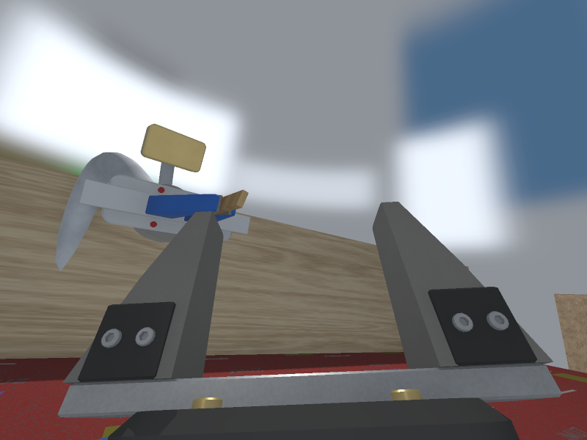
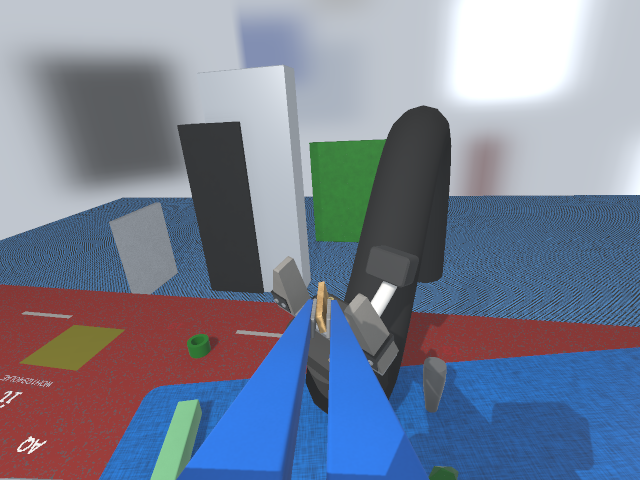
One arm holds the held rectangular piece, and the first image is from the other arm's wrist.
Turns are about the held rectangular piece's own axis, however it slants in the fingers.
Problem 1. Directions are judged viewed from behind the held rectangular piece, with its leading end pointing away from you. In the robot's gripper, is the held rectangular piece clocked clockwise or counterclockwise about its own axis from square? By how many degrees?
15.3° counterclockwise
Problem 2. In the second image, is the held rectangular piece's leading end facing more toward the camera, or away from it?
away
